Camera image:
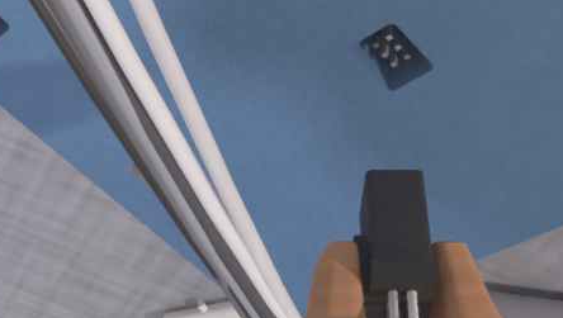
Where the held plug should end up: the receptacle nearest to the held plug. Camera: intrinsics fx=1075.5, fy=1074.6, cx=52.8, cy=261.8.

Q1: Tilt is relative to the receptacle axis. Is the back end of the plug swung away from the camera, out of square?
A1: Yes

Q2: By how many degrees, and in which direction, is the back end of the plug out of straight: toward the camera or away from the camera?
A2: 5°, away from the camera

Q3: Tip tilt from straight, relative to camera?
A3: 5° toward the camera.

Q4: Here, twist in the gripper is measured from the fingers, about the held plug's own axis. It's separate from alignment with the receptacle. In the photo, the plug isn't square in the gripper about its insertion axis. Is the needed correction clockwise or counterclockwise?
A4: Clockwise

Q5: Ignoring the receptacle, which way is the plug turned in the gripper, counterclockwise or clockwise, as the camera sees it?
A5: It's turned counterclockwise in the gripper.

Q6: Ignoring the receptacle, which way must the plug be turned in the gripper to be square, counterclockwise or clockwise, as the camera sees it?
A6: It must be turned clockwise in the gripper.

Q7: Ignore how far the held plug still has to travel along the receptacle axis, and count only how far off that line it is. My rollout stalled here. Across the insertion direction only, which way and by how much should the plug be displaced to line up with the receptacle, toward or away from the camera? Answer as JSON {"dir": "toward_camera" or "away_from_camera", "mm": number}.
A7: {"dir": "toward_camera", "mm": 2.4}

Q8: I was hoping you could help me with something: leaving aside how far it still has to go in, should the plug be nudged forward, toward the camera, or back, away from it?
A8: forward

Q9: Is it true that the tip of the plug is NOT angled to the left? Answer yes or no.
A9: no

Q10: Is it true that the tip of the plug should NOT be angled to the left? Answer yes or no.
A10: yes

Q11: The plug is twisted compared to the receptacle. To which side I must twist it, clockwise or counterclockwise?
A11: Counterclockwise

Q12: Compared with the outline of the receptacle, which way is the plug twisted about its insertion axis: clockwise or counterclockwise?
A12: It's twisted clockwise.

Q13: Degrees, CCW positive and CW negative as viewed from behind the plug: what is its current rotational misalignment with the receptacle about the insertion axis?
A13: -41°
